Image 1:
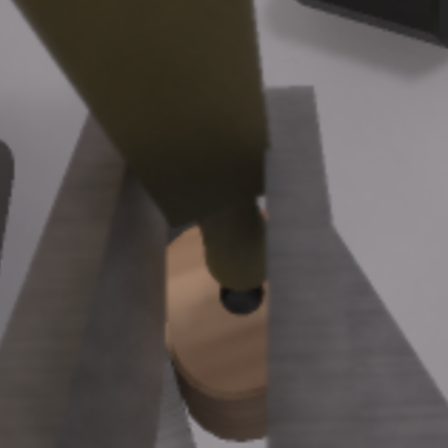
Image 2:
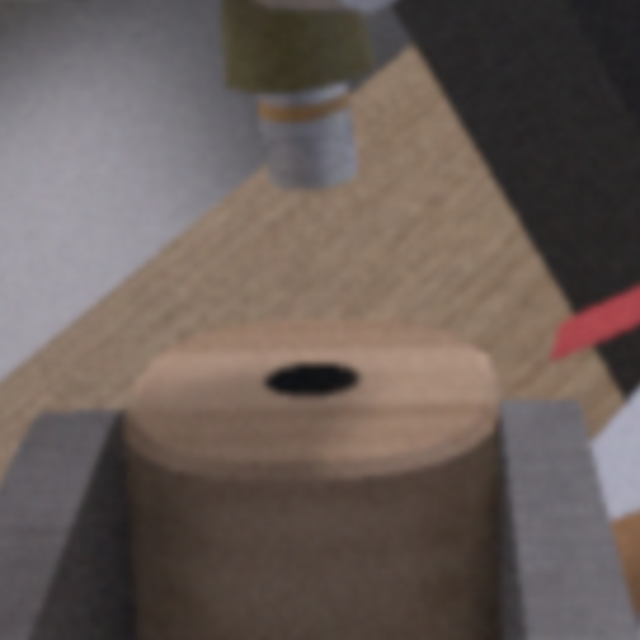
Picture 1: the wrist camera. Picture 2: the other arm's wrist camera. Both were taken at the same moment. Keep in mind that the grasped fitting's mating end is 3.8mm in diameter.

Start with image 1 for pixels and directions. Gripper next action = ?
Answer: Tilt the grasped fitting's tail end 4° right and 4° farther from the camera, pivoting on its tip. Shift the grasped fitting 0.001 m left and 0.001 m farther from the camera. Then push it straight in.
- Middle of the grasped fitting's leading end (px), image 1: (248, 268)
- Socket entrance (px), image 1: (242, 292)
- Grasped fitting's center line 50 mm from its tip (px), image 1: (149, 2)
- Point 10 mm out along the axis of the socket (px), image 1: (237, 253)
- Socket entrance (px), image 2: (312, 379)
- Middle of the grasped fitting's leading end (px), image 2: (313, 176)
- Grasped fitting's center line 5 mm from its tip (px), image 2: (298, 64)
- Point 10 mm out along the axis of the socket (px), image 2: (303, 163)
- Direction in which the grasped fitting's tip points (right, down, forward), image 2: [0.11, 0.94, 0.31]
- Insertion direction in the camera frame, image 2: [0.02, 0.97, 0.25]
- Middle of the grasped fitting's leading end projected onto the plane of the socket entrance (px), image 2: (322, 392)
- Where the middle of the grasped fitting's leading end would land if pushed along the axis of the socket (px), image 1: (252, 306)
